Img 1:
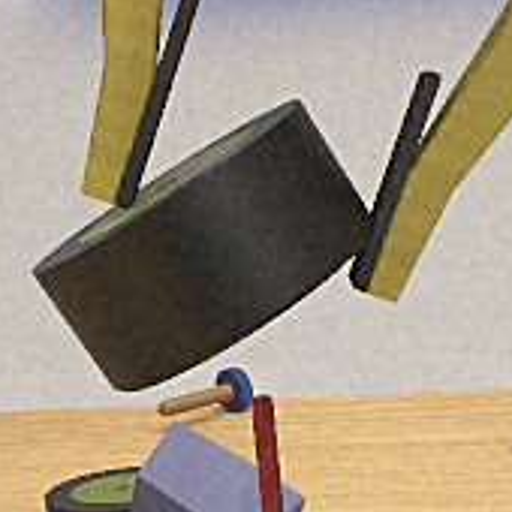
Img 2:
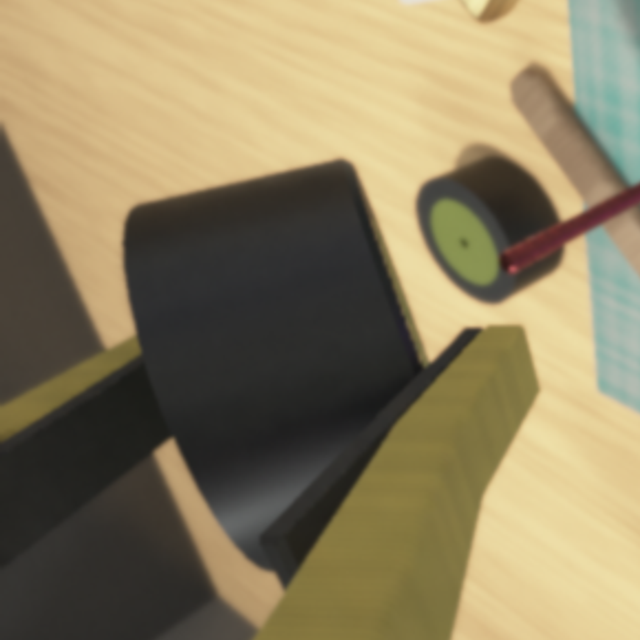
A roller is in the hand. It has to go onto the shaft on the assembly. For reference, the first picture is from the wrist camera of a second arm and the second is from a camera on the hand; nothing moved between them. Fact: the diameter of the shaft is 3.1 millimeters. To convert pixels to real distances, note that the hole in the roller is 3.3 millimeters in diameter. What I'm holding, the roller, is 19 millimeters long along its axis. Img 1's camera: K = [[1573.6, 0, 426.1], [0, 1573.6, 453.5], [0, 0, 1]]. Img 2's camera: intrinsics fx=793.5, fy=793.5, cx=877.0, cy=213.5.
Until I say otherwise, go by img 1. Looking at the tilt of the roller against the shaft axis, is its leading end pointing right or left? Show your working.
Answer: Leading end at [245, 305]
10 mm back along its center line: [204, 243]
If it were straight, that would be at [238, 231]
The difference has a component of 34.9 px left
At about 7.57 px/mm, that's 34.9 / 7.57 = 4.6 mm
Its tail end leans asin(4.6 / 10) = 27° that way, so its leading end points right
Answer: Right

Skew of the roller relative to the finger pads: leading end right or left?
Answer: Right

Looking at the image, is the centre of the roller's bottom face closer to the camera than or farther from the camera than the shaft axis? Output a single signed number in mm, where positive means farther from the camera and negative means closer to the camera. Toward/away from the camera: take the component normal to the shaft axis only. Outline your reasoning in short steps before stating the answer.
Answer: Img 1: leading end at [245, 305], shaft at [261, 396]
Img 2: leading end at [412, 323], shaft at [504, 265]
Let g be the gap along the axis, d the offset away from img 1's camera, and s the offset to the right in img 1
s ≈ -0.9 mm
In img 1 it looks 12.3 mm out along the axis: 0.97 g + 0.22 d = 12.3
In img 2 it looks 1.0 mm across the axis (down is positive): -0.88 d + 0.47 s = 1.0
Solving: g = 13.0 mm, d = -1.6 mm
Answer: -1.6

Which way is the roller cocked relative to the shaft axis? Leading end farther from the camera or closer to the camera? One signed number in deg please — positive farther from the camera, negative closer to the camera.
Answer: 1

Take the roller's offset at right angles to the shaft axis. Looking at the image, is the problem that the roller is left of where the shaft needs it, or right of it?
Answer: It's left of it.

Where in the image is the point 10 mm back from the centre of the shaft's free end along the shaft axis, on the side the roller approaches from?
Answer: [254, 325]

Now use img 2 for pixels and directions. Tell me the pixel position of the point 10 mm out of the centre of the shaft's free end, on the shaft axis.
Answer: [435, 301]

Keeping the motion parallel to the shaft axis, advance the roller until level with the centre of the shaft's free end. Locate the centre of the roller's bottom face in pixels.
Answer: [502, 274]

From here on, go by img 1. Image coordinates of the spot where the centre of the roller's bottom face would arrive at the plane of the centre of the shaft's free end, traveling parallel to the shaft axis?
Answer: [255, 399]
